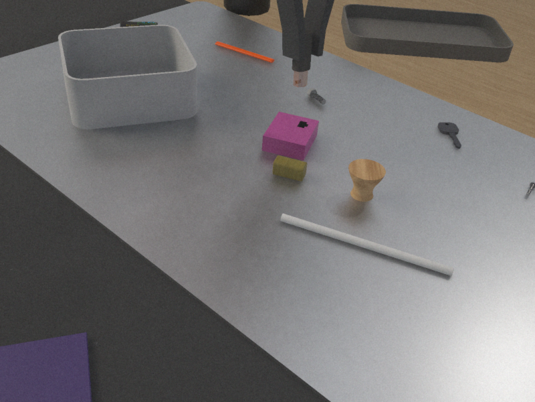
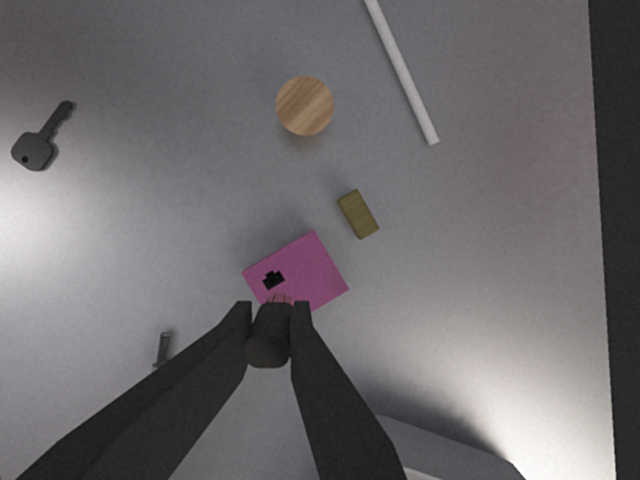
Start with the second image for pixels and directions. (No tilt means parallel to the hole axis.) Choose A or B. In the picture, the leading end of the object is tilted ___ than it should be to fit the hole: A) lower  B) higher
B

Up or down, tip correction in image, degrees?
Down 7°

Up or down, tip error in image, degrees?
Up 7°

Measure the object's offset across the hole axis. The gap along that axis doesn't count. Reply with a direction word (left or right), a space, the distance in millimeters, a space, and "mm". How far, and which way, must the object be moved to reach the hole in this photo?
left 6 mm

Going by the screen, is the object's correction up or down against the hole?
The correction is up on the screen.

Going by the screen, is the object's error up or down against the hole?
The error is down on the screen.

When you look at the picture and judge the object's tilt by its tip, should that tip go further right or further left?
The tip should go further left.

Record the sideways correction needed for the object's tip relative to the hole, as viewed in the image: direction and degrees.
Left, 4°

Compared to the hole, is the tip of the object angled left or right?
Right.

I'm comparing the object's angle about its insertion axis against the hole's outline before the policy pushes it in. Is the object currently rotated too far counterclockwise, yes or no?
No.
